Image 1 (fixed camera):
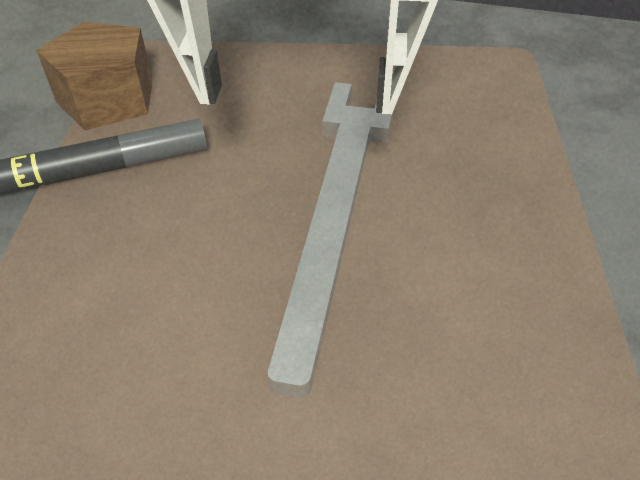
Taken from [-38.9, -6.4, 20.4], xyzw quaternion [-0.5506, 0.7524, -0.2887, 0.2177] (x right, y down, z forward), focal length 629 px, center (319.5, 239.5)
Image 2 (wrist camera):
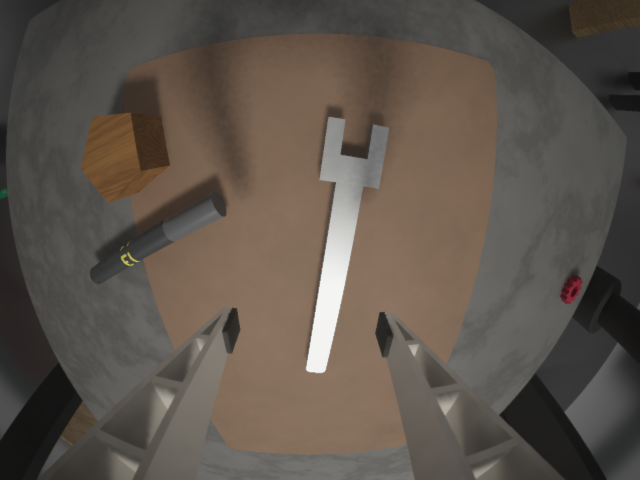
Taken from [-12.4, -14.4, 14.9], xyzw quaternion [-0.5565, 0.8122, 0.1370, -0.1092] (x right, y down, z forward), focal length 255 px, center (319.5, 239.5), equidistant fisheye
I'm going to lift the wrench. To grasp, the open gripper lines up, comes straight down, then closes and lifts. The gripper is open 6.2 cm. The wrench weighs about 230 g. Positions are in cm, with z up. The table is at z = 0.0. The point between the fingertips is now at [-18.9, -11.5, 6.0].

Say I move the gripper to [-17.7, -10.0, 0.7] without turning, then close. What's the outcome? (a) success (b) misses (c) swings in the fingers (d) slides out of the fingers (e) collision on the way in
e

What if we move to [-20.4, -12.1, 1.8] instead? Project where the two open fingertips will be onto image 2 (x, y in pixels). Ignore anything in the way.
[275, 291] and [376, 293]

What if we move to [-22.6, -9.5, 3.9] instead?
[249, 349] and [351, 353]

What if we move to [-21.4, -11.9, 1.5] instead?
[279, 303] and [376, 304]

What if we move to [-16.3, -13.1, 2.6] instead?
[257, 230] and [376, 234]
